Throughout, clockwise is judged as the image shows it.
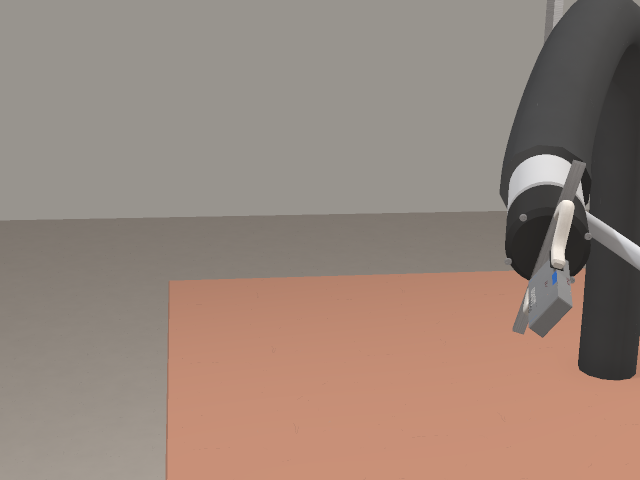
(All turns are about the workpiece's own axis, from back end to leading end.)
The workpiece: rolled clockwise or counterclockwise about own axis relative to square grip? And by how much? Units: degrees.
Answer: 21° clockwise

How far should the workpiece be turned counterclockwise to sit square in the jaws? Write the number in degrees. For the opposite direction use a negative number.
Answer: 21

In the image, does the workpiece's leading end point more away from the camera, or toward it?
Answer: toward
